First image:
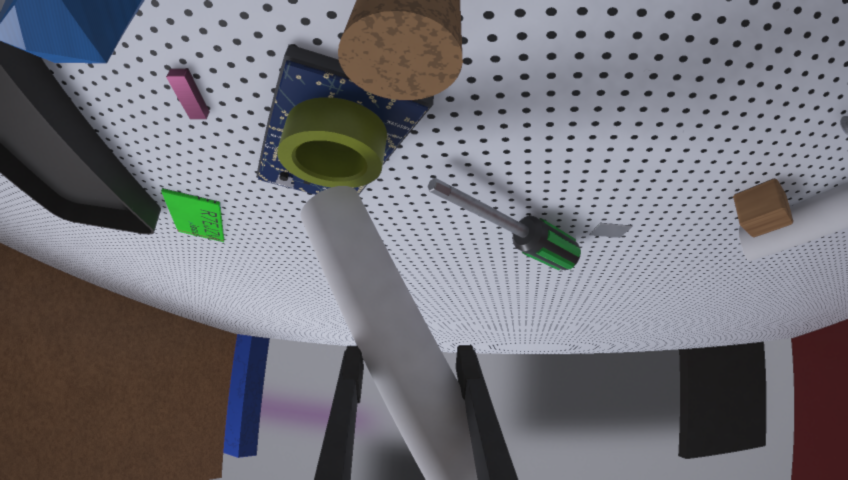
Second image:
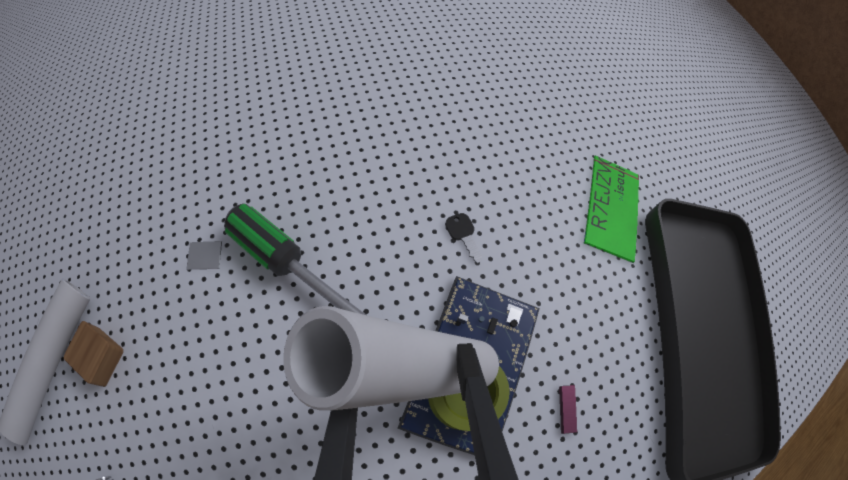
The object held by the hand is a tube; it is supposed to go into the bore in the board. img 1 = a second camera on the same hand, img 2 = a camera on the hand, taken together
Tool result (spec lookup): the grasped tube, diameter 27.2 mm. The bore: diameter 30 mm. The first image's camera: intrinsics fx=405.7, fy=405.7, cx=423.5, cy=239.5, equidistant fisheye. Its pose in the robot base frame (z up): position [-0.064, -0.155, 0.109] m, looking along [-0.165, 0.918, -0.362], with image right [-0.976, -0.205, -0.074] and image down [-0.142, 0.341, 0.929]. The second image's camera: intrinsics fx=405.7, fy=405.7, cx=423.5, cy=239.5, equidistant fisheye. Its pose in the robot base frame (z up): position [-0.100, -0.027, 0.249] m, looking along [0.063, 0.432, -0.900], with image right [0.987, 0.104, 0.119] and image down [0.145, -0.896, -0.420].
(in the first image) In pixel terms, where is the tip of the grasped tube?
(329, 206)
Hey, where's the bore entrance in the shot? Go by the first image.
(329, 162)
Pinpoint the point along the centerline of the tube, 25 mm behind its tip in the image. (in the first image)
(352, 254)
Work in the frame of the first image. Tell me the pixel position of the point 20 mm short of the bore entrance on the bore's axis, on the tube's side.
(320, 205)
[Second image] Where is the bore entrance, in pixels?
(471, 391)
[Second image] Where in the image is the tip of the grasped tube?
(474, 365)
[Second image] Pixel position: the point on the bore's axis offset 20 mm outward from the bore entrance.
(480, 389)
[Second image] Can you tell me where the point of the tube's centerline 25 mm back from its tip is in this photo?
(458, 364)
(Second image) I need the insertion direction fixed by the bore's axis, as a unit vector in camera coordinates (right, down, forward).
[-0.12, 0.42, 0.90]
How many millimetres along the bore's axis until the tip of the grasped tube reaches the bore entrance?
14.1 mm
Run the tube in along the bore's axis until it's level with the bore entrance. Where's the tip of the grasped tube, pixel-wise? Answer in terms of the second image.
(468, 368)
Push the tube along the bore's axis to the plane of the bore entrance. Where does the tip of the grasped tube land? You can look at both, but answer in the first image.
(335, 178)
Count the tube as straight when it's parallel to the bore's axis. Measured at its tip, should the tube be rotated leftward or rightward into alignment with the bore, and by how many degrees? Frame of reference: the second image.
Leftward, 31°
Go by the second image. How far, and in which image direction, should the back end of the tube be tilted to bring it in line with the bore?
31° to the right
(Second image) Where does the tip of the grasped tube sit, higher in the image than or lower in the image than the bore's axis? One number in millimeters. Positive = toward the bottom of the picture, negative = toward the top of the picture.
-13.7
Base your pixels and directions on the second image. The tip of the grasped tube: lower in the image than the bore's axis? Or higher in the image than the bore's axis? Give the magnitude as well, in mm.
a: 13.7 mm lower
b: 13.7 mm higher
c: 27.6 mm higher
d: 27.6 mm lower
b
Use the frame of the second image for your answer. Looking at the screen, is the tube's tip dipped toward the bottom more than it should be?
No
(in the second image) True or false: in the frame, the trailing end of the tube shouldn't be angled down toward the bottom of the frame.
True
